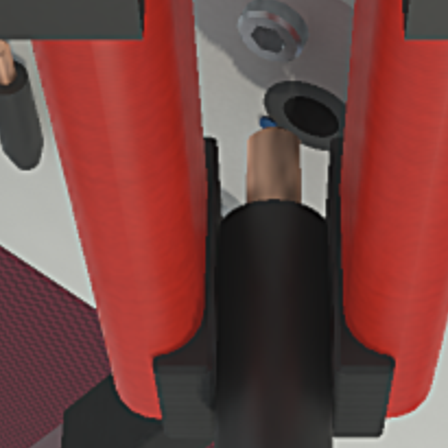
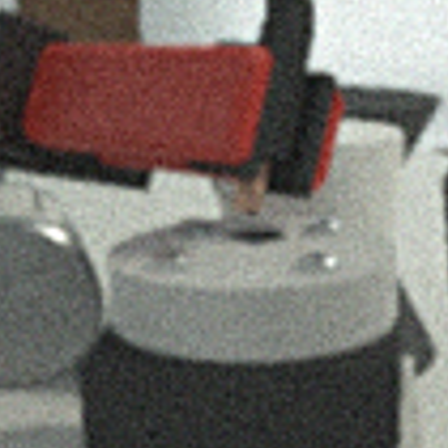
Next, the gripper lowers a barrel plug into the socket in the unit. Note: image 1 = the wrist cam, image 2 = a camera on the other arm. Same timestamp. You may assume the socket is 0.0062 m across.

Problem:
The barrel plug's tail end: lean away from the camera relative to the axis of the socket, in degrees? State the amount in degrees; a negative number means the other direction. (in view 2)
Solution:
17

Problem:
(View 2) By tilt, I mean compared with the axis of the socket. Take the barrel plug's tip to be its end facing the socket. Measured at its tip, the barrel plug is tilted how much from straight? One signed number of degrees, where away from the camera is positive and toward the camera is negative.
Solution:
-17°

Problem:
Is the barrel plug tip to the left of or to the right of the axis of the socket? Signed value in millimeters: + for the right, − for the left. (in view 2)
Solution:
-2

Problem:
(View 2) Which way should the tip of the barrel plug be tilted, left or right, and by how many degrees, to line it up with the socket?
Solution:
Right, 15 degrees

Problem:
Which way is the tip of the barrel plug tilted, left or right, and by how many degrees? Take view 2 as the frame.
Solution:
Left, 15 degrees

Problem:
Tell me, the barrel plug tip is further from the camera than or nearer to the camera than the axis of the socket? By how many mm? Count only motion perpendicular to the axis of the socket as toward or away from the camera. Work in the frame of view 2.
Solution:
nearer, 1 mm

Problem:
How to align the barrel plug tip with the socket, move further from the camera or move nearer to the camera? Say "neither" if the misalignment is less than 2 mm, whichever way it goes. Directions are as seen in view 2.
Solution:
neither

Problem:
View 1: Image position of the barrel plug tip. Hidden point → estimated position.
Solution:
(273, 137)

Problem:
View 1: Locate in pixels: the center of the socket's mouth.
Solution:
(311, 116)

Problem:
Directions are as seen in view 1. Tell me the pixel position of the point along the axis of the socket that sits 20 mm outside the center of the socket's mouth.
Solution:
(234, 269)

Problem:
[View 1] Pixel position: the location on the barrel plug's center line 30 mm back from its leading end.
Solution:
(273, 406)

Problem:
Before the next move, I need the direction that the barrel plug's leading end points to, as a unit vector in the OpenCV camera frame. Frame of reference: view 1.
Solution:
[0.00, -0.87, 0.48]

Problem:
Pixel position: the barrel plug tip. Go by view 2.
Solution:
(244, 212)

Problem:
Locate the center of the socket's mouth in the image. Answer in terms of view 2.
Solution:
(257, 236)

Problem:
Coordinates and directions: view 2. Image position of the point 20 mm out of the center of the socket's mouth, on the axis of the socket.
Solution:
(254, 131)

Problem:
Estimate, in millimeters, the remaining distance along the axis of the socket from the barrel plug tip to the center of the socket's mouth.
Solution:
5 mm

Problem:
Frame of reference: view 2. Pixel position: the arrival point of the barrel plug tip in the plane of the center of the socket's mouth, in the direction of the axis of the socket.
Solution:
(244, 237)

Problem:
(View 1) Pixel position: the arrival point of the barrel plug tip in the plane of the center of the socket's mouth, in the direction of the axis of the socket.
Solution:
(291, 103)

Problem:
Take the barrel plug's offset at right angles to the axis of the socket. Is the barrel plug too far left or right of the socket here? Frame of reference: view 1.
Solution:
left

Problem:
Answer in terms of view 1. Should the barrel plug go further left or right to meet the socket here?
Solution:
right
